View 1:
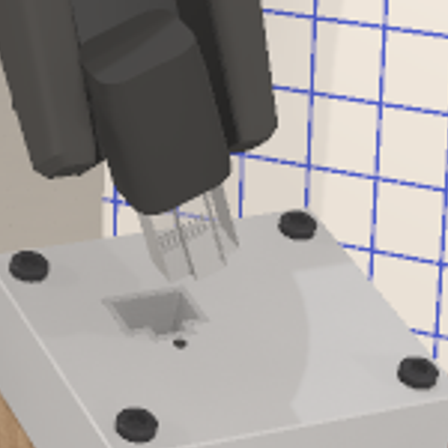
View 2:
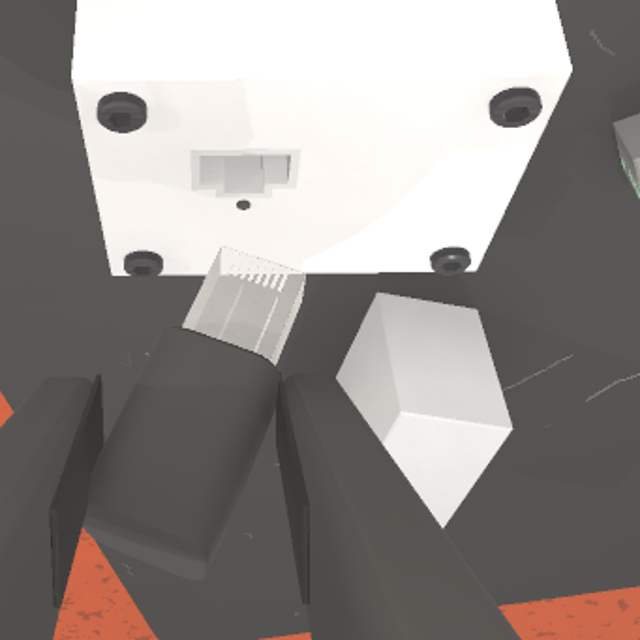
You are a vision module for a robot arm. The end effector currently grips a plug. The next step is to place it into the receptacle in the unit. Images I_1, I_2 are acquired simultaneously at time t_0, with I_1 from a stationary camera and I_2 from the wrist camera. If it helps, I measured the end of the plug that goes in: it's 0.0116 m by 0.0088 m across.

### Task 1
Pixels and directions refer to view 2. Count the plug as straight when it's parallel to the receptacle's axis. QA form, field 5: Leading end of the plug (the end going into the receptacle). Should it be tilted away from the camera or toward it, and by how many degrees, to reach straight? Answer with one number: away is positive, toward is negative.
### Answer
-8°
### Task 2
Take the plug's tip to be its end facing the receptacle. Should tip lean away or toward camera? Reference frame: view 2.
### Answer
toward
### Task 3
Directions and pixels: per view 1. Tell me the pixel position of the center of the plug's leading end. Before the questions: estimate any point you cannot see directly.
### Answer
(196, 256)
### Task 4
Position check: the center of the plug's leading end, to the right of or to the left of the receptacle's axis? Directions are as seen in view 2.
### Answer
Right
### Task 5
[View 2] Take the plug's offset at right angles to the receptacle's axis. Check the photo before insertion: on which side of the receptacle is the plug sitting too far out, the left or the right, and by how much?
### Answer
The right, 2 mm
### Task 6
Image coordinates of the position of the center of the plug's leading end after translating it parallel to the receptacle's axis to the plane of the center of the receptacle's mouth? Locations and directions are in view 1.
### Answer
(180, 326)
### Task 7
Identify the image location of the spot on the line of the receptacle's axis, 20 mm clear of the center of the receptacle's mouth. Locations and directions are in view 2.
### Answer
(249, 304)
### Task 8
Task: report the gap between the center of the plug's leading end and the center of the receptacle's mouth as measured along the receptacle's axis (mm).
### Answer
13
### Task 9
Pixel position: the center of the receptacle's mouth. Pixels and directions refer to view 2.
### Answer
(244, 170)
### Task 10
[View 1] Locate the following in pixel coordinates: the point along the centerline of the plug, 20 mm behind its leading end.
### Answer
(165, 151)
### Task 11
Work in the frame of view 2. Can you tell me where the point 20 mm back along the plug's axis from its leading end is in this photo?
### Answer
(205, 400)
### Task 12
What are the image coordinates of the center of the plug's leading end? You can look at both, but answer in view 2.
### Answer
(262, 272)
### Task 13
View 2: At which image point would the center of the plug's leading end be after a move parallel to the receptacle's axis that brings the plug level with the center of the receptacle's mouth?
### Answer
(259, 188)
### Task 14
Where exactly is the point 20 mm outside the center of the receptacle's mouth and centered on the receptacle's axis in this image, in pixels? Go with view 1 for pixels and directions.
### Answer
(178, 203)
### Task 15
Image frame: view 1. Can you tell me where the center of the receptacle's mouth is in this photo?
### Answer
(155, 310)
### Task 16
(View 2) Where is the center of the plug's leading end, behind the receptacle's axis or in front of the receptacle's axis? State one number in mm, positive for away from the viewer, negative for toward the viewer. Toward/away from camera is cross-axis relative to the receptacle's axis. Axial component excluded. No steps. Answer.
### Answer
+5
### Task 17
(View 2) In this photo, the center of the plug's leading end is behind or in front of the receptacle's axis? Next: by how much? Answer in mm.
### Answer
5 mm behind
